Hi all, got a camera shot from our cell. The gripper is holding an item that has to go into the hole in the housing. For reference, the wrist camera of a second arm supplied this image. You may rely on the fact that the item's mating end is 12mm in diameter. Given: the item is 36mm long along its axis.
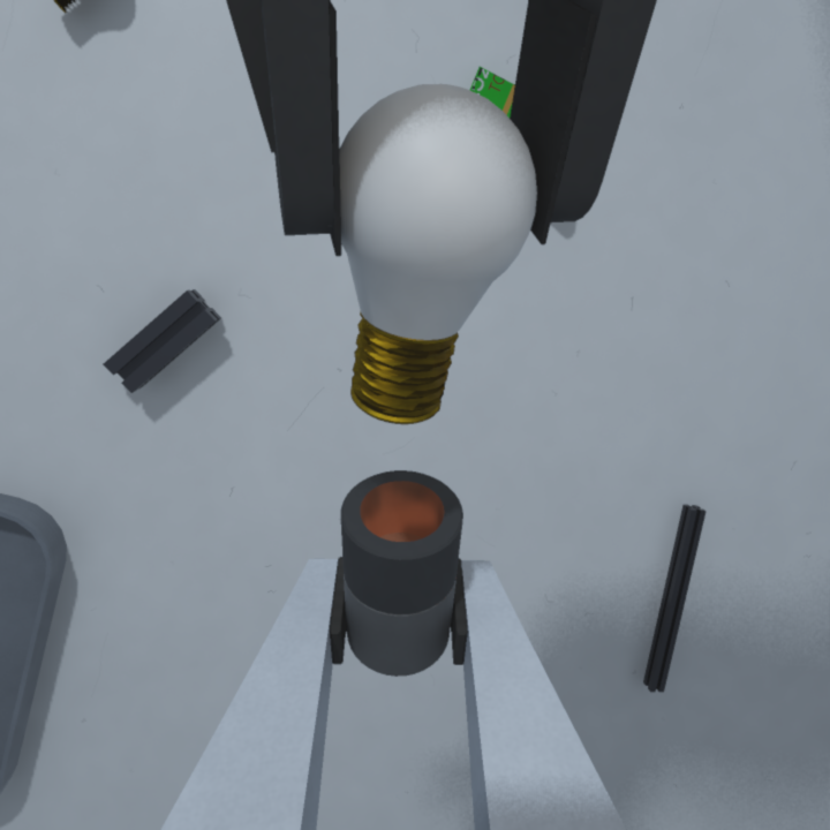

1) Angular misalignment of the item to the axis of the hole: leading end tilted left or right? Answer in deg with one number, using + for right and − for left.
-8
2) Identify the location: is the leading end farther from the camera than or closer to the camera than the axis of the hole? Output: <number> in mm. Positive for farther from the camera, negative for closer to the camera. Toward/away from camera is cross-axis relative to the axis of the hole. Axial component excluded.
-1.9
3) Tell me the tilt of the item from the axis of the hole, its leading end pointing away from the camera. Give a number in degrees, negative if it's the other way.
-2
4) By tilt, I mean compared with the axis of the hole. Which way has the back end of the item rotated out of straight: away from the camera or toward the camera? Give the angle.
Away from the camera, 2°
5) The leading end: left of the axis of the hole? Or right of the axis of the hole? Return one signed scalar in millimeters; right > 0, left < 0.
-1.4
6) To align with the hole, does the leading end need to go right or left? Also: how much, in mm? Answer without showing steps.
1.4 mm right
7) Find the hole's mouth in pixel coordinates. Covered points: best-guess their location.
(402, 509)
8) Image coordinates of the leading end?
(395, 398)
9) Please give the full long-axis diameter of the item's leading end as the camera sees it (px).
90
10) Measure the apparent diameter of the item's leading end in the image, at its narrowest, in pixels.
50
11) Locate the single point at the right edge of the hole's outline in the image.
(444, 510)
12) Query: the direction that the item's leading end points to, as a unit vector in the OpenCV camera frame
[-0.17, 0.81, 0.57]
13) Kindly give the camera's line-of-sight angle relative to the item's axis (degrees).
57
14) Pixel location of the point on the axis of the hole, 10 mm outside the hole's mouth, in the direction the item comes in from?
(403, 459)
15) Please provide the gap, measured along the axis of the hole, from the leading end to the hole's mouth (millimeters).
21.9
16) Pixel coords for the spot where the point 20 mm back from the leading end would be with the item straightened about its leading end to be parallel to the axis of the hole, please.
(398, 247)
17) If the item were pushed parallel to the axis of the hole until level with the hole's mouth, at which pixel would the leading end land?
(392, 519)
